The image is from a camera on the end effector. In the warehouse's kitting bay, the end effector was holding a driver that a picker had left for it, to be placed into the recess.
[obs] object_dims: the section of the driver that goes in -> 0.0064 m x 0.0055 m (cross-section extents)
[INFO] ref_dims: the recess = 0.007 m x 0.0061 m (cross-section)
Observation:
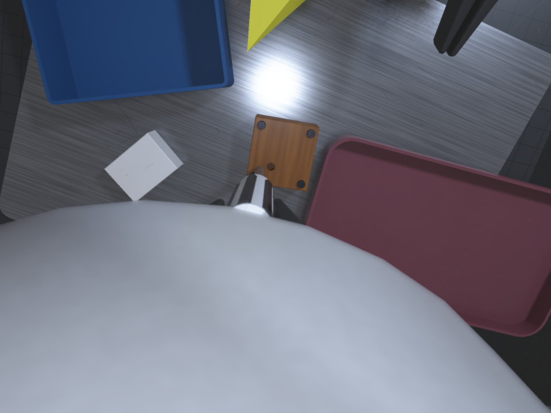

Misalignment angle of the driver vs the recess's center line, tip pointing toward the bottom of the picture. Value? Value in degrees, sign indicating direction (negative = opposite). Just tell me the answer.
4

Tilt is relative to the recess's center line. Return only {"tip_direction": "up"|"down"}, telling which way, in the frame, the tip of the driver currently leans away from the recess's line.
{"tip_direction": "down"}

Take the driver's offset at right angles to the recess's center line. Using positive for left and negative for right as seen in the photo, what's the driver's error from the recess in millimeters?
+8.1 mm

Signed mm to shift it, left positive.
-8.1 mm

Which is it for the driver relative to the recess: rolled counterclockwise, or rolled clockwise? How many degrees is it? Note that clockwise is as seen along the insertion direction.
Hard to tell from this view: somewhere between 4° clockwise and 25° counterclockwise. I'd look again from closer, or from another side.
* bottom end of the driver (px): (259, 169)
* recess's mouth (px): (270, 166)
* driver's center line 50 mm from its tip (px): (257, 180)
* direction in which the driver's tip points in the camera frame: [-0.01, -0.24, 0.97]
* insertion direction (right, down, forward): [0.00, -0.29, 0.96]
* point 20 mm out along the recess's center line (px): (270, 172)

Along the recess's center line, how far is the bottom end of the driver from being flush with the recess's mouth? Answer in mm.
Unclear when looking along the axis: probably 0 to 13 mm. A look from the side would help.
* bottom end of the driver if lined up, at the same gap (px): (270, 167)
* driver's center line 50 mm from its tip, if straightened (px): (256, 184)
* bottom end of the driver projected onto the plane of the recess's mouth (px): (260, 168)
